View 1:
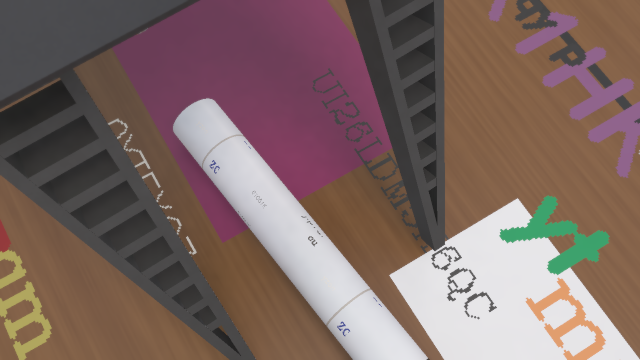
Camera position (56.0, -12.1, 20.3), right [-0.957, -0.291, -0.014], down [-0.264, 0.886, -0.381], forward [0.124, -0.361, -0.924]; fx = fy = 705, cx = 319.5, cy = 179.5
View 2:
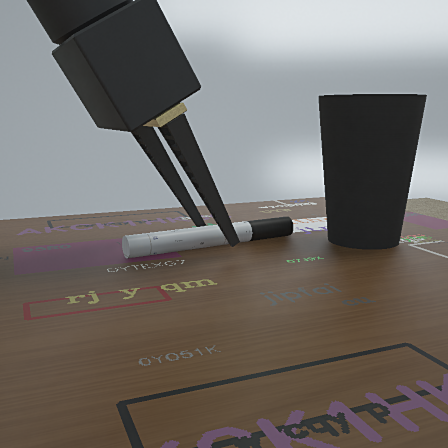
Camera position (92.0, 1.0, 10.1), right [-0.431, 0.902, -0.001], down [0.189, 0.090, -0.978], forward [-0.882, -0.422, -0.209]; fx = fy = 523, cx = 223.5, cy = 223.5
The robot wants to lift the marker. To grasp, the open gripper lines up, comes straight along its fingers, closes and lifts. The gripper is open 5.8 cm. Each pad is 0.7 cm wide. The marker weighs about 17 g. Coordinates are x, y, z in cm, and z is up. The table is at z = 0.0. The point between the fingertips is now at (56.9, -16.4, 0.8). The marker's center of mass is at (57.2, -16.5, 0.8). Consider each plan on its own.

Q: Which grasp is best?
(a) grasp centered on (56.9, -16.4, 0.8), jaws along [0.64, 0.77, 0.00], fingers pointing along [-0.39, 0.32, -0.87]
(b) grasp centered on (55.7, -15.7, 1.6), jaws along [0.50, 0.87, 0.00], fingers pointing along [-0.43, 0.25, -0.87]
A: (a)
